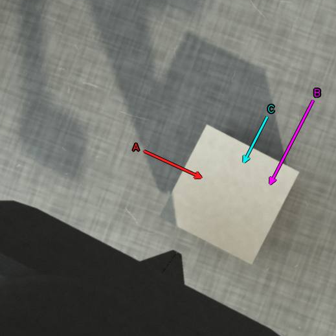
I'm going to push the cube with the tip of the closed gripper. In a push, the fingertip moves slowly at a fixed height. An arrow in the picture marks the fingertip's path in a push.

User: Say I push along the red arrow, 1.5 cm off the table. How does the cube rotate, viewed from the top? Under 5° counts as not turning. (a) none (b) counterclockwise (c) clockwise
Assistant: a

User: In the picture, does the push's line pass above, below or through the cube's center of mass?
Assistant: Through it

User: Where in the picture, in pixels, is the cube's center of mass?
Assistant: (230, 191)

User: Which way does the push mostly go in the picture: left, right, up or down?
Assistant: right

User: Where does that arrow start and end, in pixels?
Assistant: From (144, 151) to (200, 177)
